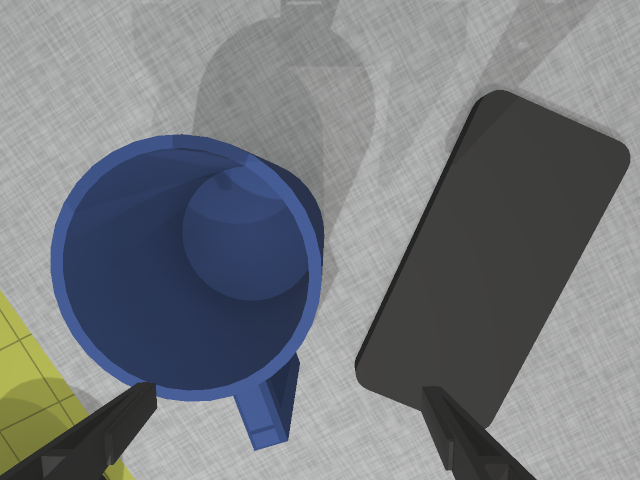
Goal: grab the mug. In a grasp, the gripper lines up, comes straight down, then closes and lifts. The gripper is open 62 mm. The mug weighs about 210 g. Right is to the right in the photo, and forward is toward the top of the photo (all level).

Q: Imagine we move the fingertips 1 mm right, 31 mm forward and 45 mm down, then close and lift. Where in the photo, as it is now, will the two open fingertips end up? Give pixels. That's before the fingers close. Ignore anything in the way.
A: [214, 238] and [395, 239]

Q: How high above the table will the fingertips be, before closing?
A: 64 mm

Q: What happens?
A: It's held firmly, and lifts cleanly.
